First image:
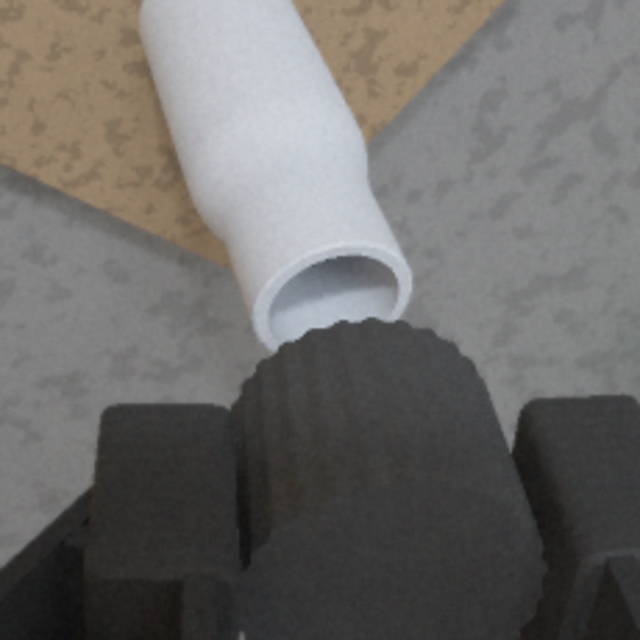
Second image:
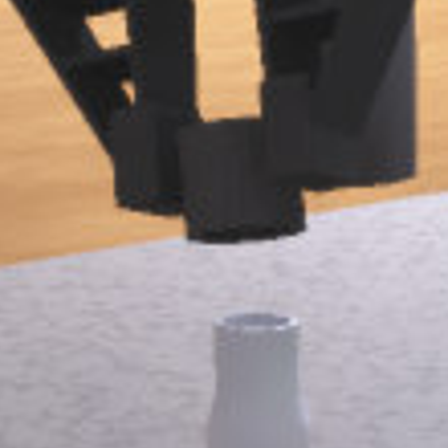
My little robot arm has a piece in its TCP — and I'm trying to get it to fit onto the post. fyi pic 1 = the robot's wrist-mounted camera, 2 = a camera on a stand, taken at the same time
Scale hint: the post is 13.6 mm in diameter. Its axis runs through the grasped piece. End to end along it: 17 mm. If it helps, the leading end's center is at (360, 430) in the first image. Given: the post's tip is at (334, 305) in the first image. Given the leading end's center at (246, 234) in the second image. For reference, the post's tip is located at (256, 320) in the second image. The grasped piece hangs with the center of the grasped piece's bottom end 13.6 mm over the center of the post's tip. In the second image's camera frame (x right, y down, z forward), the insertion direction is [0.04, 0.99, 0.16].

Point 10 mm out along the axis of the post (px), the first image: (372, 398)
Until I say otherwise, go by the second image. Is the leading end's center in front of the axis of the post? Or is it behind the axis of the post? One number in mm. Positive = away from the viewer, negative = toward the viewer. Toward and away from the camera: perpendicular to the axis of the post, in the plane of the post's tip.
2
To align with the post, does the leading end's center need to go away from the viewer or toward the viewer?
Toward
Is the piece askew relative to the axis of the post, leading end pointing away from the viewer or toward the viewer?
Toward
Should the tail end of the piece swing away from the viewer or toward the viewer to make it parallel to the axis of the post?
Toward
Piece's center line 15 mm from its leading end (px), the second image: (238, 141)
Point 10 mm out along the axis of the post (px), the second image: (255, 258)
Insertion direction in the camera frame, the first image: [-0.20, -0.63, 0.75]
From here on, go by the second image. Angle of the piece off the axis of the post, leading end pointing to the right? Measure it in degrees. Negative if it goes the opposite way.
3
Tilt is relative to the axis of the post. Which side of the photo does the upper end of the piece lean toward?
The left.
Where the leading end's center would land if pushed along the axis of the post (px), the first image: (309, 299)
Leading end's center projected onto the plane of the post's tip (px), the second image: (247, 318)
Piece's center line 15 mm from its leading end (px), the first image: (388, 576)
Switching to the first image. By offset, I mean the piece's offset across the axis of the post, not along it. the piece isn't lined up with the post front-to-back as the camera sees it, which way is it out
forward, toward the camera
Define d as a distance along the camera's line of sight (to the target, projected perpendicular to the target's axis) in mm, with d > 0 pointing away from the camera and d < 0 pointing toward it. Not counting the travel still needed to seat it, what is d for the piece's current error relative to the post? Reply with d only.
-2
